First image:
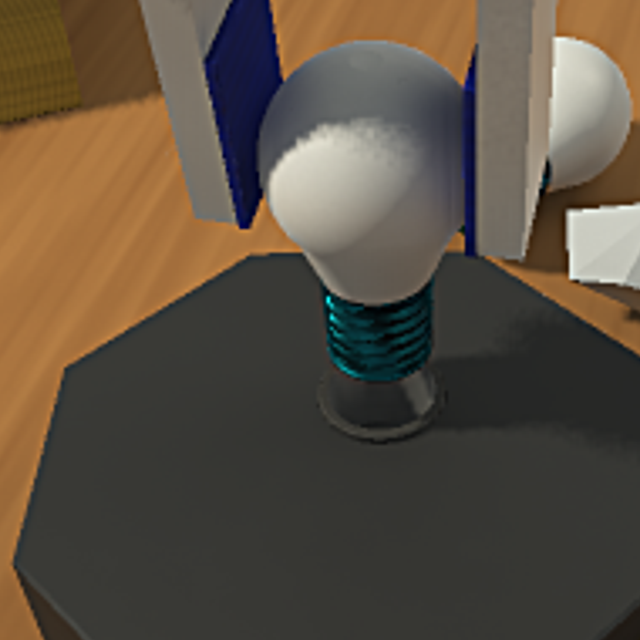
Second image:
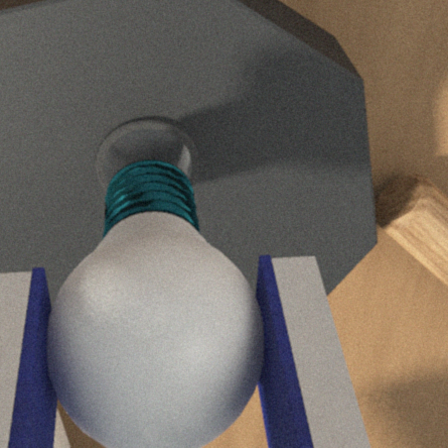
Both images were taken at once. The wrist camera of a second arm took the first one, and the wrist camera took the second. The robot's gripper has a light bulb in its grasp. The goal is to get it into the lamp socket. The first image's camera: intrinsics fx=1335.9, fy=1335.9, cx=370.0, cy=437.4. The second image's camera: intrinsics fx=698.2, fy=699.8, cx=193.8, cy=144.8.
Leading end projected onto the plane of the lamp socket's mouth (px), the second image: (149, 167)
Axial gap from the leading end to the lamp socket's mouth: 9.7 mm
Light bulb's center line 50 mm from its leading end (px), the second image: (159, 421)
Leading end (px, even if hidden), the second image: (149, 195)
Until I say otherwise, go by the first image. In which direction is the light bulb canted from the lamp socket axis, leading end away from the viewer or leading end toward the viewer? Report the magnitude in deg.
Away, 0.5°
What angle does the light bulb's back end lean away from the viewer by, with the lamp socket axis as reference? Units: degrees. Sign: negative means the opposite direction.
-0.5
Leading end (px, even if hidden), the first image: (380, 347)
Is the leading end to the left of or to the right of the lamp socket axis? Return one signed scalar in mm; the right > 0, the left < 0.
+0.2
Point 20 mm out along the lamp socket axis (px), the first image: (376, 297)
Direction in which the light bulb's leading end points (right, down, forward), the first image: [0.04, 0.66, 0.75]
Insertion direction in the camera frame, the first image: [0.05, 0.67, 0.74]
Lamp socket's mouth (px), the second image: (147, 167)
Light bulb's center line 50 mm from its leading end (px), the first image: (366, 70)
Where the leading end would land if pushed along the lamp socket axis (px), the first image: (382, 390)
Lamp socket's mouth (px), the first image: (381, 389)
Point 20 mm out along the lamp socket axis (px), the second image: (149, 228)
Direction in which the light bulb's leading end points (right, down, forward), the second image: [-0.08, -0.51, 0.86]
